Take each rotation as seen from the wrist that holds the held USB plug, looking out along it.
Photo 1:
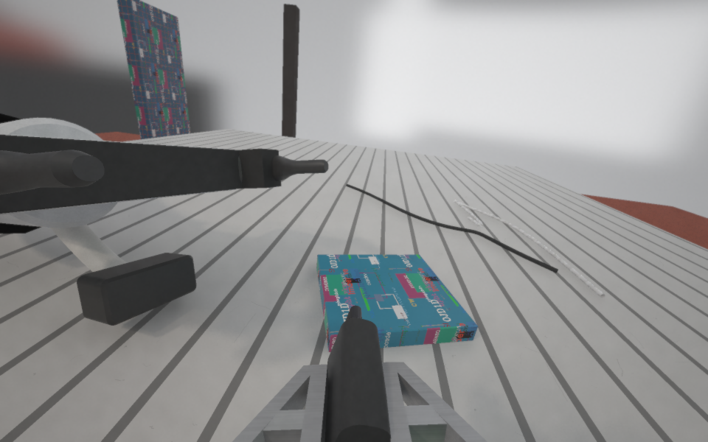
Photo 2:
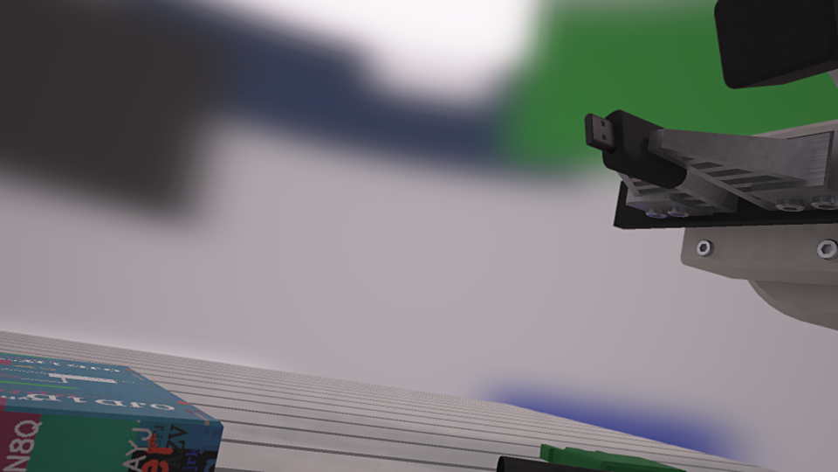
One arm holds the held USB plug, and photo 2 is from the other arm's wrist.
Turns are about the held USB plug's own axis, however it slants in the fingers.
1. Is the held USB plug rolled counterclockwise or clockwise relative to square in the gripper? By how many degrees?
19° clockwise

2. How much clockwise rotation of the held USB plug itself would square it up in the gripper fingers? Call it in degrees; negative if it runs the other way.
-19
